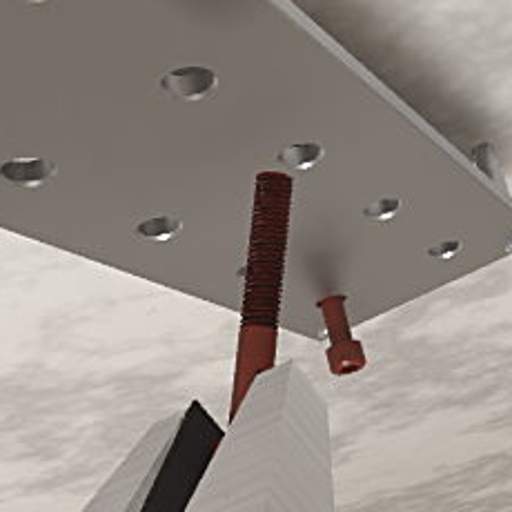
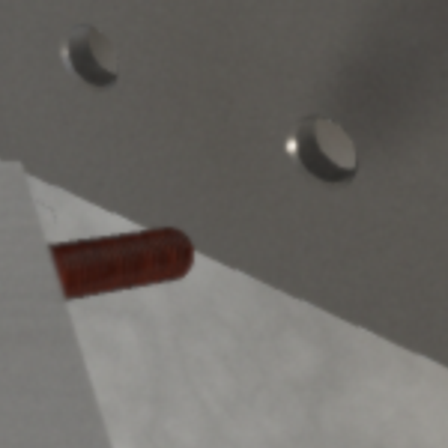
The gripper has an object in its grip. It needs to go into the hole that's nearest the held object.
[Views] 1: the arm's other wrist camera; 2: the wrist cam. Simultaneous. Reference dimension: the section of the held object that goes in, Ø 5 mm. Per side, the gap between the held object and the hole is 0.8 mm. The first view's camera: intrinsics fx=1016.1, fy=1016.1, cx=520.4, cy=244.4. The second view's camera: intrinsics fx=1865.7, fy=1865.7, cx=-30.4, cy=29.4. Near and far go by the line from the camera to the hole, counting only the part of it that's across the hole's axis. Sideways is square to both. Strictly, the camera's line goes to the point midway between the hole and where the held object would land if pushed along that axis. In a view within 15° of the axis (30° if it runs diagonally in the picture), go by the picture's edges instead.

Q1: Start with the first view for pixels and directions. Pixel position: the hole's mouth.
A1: (189, 84)
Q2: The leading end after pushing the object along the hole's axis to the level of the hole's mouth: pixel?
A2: (250, 81)
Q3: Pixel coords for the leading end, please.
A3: (275, 177)
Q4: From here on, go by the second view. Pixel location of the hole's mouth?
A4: (322, 152)
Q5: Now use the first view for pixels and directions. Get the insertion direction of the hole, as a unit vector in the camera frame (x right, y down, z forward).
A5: [-0.31, -0.87, 0.38]
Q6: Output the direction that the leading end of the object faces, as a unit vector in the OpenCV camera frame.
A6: [0.03, -0.96, 0.28]
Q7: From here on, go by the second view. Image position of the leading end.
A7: (172, 253)
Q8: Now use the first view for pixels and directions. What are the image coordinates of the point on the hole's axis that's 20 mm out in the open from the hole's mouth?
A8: (218, 211)
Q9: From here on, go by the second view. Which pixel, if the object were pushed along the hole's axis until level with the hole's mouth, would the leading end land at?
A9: (267, 186)
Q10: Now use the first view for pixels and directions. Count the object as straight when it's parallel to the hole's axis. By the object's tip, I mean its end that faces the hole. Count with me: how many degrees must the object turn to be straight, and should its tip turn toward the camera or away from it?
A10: 10 degrees, away from the camera.
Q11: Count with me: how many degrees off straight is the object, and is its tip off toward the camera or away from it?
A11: 10 degrees, toward the camera.
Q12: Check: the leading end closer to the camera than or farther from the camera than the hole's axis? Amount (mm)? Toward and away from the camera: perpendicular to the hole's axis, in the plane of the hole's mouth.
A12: Farther, 1.9 mm
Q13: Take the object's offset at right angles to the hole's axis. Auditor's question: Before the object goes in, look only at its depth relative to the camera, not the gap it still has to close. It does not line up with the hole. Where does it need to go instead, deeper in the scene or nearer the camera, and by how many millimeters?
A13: Nearer the camera, 1.9 mm
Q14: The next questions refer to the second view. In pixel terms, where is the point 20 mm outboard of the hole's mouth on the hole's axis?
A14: (198, 240)
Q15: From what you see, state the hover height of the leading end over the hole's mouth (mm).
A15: 15.7 mm
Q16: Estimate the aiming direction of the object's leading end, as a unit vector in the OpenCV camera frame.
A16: [0.61, 0.01, 0.79]
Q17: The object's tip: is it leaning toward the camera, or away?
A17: away
